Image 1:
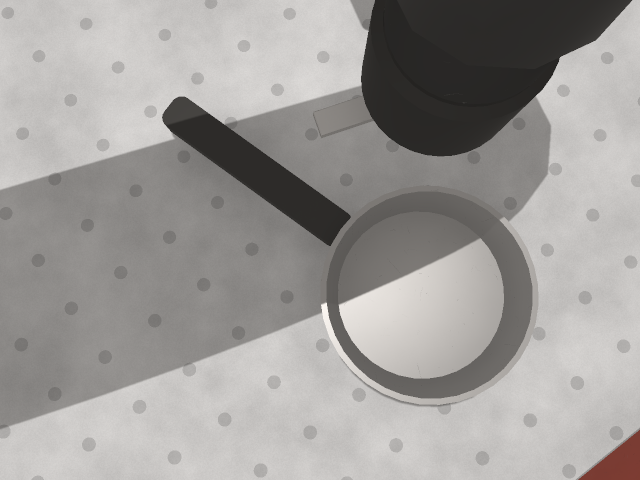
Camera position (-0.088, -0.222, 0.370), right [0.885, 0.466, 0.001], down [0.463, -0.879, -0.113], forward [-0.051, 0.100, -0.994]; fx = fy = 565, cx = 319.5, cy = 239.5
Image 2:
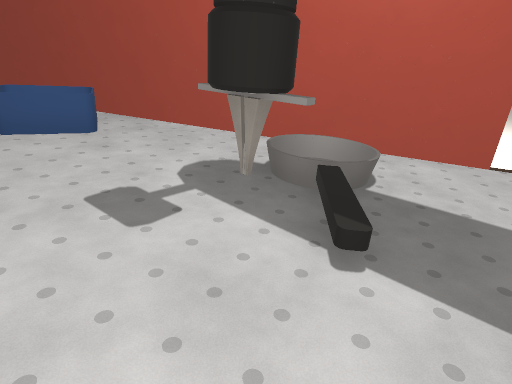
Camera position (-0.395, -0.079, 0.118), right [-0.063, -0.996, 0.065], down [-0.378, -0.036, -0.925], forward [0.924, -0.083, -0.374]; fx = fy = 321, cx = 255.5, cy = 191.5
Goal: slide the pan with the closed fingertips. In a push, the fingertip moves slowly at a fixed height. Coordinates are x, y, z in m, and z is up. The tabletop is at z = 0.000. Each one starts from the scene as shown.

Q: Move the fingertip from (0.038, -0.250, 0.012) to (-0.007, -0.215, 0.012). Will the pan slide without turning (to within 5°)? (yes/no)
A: yes

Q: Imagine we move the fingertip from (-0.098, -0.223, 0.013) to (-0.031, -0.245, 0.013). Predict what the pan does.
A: It slides, and turns counterclockwise by about 30° (seen from above).

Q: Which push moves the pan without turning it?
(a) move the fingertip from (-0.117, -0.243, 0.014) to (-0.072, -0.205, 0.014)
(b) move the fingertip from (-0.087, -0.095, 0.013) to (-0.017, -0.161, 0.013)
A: (a)

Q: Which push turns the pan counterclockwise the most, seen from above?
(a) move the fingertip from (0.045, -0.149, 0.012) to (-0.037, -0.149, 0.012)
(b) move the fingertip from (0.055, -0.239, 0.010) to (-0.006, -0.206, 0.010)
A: (a)

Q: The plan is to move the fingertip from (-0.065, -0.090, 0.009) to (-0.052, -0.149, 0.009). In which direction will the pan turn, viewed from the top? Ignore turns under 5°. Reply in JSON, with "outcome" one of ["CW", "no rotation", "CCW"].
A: {"outcome": "no rotation"}

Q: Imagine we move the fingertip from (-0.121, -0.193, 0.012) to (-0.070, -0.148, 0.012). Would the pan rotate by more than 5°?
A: Yes

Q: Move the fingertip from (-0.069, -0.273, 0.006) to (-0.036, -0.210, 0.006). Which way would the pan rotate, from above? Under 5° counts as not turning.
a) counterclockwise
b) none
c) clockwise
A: a

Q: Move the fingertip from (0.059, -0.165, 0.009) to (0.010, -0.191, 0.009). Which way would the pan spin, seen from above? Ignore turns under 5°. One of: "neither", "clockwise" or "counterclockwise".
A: clockwise

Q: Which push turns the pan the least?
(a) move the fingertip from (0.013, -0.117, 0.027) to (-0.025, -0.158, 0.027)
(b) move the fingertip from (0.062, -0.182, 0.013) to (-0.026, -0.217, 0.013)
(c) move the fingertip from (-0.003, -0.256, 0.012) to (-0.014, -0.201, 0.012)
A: (a)
